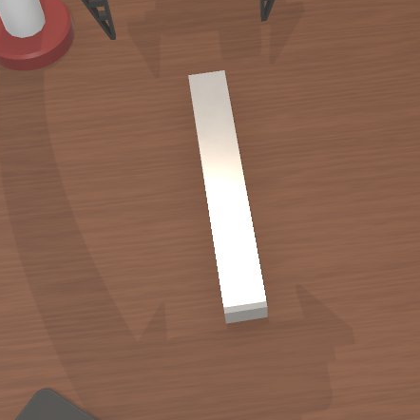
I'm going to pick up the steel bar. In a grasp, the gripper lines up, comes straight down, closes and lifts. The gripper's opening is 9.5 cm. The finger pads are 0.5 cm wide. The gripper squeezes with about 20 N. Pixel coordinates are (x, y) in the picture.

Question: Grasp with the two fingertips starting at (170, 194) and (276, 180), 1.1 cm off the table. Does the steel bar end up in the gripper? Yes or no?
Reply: Yes
